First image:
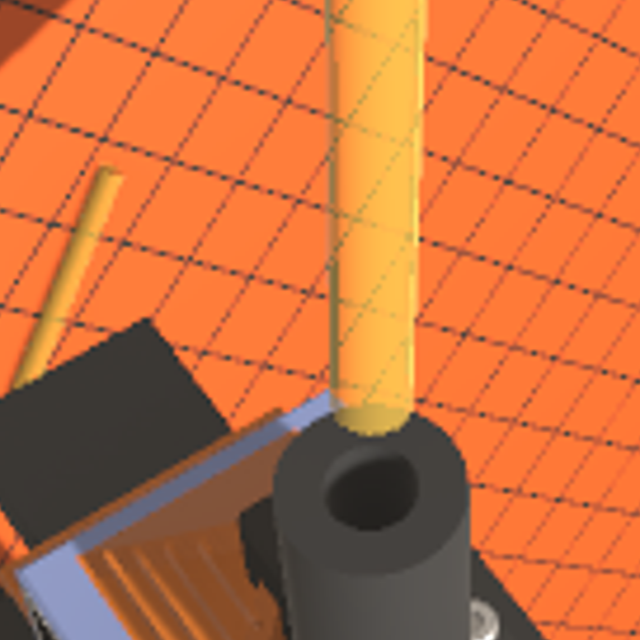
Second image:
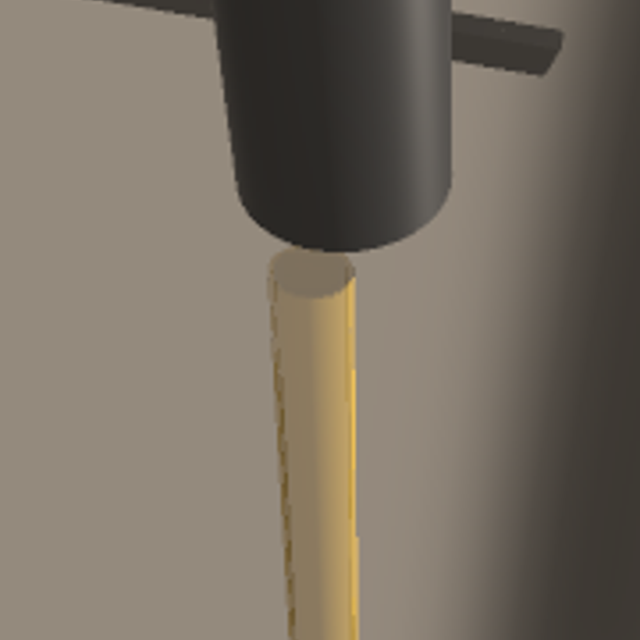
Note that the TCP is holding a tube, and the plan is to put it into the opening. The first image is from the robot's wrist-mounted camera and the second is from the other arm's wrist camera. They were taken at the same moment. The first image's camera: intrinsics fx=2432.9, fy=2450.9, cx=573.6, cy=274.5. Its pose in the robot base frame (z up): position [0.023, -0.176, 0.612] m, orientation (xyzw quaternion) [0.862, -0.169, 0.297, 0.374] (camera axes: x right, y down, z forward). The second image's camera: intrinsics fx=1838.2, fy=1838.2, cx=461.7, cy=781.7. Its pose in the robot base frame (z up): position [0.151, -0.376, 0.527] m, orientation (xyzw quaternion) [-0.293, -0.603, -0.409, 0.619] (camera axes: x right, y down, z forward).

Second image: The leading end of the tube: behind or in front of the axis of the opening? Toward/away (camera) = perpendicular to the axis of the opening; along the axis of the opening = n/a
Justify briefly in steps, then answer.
The second image: tip at [310, 271], opening at [344, 175]
The first image: tip at [370, 401], opening at [370, 487]
Let g be the gap along the axis, d the offset away from the second image's camera, and s the offset to the right in the second image
s ≈ -2.5 mm
In the second image it looks 5.4 mm out along the axis: 0.75 g - 0.66 d - 0.01 s = 5.4
In the first image it looks 0.4 mm across the axis (right is positive): -0.91 d + 0.41 s = 0.4
Solving: g = 5.8 mm, d = -1.6 mm
=> in front
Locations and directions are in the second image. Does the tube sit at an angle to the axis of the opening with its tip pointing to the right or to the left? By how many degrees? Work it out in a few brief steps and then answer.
Tip at [310, 271]
30 mm back along its center line: [321, 597]
If it were straight, that would be at [339, 571]
The difference has a component of 19.1 px to the left
At about 13.46 px/mm, that's 19.1 / 13.46 = 1.4 mm
Its tail end leans asin(1.4 / 30) = 3° that way, so its tip points to the right
=> 3 degrees right
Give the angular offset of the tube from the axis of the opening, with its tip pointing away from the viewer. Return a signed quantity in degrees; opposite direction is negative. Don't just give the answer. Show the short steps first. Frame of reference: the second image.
Tip at [310, 271]
30 mm back along its center line: [321, 597]
If it were straight, that would be at [339, 571]
The difference has a component of 25.4 px toward the viewer
At about 10.81 px/mm, that's 25.4 / 10.81 = 2.3 mm
Its tail end leans asin(2.3 / 30) = 4° that way, so its tip points away from the viewer
=> 4
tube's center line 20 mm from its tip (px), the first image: [373, 189]
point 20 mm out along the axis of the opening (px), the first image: [356, 312]
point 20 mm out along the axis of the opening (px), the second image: [360, 409]
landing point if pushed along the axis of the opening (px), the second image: [303, 197]
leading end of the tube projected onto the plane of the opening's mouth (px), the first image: [374, 448]
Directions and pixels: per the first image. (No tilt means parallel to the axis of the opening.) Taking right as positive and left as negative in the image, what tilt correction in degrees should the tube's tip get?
3°
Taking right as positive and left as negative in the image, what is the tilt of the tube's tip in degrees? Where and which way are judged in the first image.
-3°
